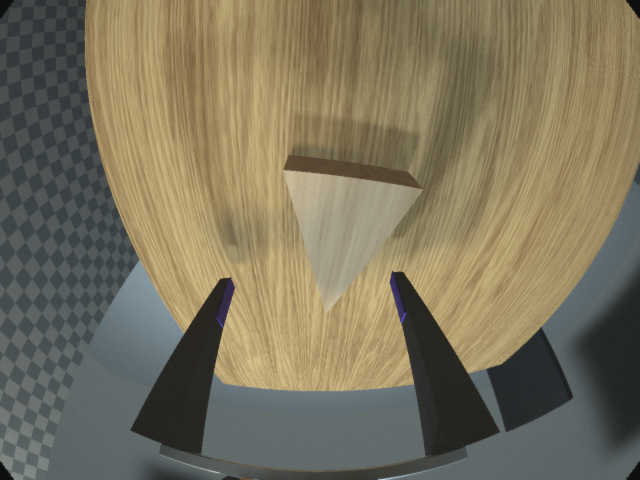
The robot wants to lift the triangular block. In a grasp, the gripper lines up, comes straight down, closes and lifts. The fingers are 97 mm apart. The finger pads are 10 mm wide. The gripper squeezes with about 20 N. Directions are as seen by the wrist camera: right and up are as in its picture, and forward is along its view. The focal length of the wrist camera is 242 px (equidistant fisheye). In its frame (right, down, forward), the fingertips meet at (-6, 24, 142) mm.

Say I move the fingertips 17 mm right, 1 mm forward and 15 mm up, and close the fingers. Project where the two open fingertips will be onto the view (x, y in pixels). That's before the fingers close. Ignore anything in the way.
(258, 258) and (415, 251)

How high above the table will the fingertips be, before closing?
9 mm

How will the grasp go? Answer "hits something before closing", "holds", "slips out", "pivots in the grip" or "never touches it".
holds
